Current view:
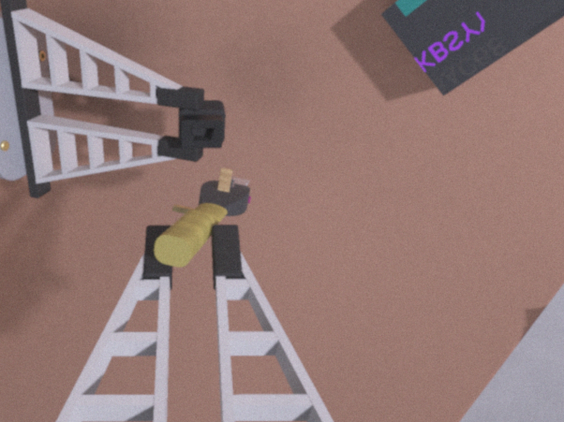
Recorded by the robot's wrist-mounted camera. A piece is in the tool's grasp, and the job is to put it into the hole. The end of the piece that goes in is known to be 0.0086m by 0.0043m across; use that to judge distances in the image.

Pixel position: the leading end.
(238, 183)
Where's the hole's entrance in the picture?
(202, 134)
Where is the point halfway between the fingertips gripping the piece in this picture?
(192, 232)
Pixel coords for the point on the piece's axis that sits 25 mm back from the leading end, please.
(223, 198)
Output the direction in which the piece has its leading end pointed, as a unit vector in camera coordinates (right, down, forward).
[0.31, -0.29, 0.91]
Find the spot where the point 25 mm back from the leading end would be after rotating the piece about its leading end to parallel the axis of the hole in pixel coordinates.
(243, 213)
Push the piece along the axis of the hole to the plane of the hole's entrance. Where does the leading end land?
(235, 170)
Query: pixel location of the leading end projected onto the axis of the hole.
(202, 145)
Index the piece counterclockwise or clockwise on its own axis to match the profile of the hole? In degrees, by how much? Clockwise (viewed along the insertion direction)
5° counterclockwise
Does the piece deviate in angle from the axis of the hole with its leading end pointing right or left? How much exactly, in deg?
15° right
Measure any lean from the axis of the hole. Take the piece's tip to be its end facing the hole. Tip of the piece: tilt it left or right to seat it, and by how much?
Left by 15°
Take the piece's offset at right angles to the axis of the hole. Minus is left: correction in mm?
-11.3 mm
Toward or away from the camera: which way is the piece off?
Away from the camera
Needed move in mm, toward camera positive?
17.4 mm
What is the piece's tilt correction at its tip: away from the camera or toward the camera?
The tip needs 14° toward the camera.
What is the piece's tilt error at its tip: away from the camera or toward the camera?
The tip is off by 14° away from the camera.
